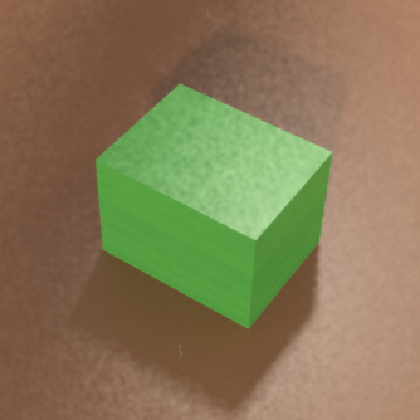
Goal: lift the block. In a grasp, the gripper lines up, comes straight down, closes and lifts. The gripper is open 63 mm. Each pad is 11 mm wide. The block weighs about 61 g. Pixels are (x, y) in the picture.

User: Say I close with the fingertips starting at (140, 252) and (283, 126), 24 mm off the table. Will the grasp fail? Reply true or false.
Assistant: false
